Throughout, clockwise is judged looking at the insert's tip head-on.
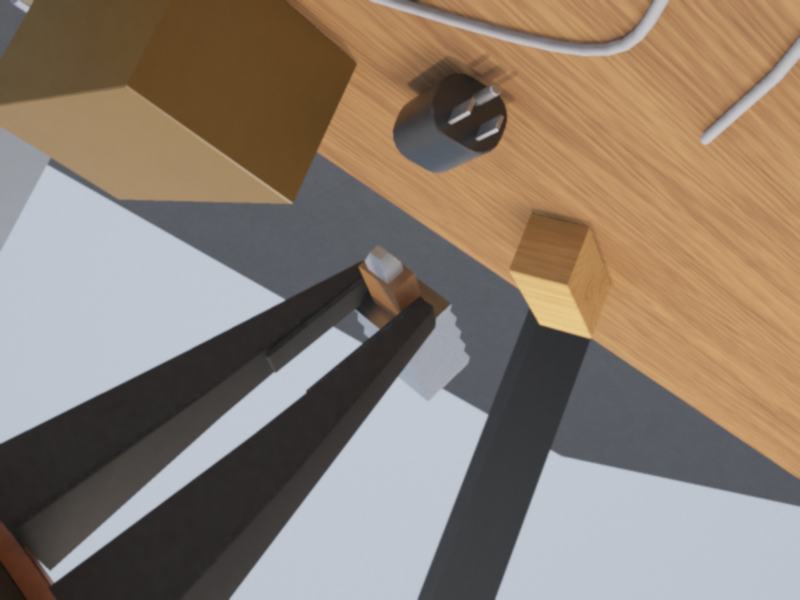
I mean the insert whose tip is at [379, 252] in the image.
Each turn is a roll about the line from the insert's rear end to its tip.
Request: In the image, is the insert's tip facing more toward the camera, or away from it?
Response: Toward
